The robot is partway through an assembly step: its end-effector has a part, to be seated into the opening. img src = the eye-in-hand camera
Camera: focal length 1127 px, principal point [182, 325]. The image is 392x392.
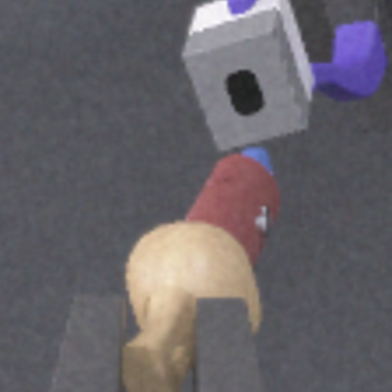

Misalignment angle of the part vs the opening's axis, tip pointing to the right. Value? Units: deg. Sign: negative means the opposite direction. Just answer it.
9

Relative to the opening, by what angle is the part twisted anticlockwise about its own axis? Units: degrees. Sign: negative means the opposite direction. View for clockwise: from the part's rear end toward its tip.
-5

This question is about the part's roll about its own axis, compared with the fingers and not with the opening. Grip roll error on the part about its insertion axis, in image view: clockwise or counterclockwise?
counterclockwise

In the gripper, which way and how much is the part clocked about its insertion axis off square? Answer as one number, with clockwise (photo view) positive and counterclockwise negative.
-17°

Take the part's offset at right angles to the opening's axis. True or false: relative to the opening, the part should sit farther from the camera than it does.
True

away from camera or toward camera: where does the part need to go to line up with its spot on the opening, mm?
away from camera, 1.3 mm

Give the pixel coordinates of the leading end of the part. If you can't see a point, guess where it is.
[259, 166]

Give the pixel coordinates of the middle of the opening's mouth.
[245, 93]

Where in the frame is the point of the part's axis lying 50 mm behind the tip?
[169, 342]

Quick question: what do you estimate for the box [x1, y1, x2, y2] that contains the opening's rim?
[226, 71, 263, 115]

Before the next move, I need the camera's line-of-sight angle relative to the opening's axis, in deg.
26°

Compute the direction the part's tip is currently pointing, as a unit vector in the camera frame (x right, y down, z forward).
[0.29, -0.58, 0.76]

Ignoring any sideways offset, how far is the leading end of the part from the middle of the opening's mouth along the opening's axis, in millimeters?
28.2 mm

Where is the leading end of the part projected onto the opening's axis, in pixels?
[228, 167]

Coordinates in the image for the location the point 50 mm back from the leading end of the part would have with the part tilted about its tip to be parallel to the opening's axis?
[226, 351]

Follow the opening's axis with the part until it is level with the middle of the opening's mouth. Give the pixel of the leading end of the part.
[272, 92]
